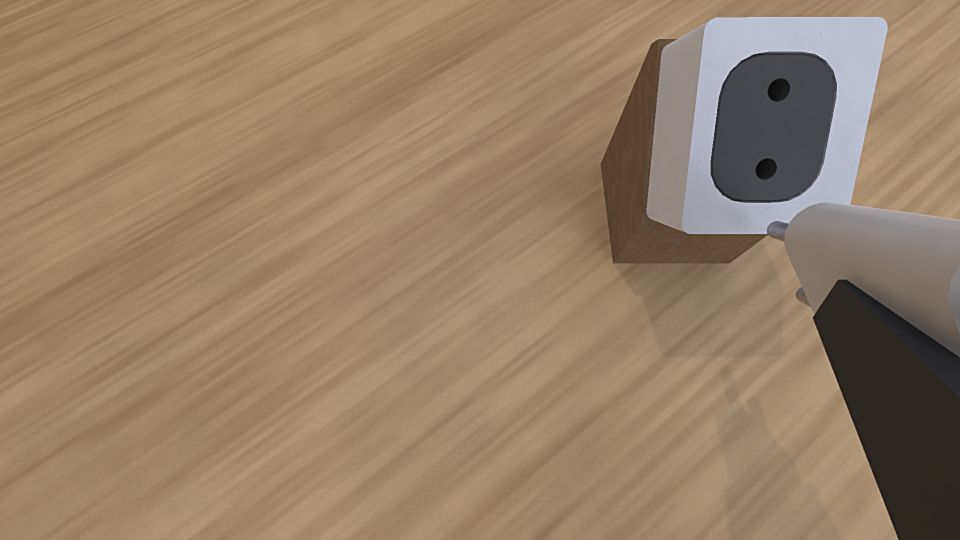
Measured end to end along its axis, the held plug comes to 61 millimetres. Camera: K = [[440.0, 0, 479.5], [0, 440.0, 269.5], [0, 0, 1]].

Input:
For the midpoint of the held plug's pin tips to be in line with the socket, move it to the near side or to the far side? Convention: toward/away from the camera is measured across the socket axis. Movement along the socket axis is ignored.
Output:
Near side
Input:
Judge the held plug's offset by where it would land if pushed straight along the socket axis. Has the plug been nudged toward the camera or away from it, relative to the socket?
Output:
Away from it
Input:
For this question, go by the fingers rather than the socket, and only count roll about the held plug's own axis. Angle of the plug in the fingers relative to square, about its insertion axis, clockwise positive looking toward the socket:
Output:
-29.2°
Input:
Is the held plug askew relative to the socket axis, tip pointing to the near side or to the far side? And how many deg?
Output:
7.8 degrees to the far side
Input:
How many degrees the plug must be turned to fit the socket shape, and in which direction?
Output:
29.3° clockwise
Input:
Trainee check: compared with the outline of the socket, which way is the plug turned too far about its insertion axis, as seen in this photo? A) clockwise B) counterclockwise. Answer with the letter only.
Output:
B
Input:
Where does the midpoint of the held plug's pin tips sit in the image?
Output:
[789, 261]
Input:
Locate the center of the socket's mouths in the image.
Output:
[772, 130]
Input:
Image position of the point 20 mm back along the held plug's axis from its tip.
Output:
[840, 282]
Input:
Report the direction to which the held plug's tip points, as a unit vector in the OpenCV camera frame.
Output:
[0.13, -0.23, 0.96]
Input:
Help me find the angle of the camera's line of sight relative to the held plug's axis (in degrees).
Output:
29.8
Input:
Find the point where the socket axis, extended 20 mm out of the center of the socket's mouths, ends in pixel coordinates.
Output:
[833, 125]
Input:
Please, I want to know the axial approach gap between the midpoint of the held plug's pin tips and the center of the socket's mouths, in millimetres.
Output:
7.0
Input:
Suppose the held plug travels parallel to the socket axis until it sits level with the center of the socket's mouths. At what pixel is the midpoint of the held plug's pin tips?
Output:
[772, 255]
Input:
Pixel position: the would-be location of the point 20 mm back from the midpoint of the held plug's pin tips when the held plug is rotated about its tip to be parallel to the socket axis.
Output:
[853, 284]
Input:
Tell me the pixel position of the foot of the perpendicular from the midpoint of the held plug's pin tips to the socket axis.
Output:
[791, 128]
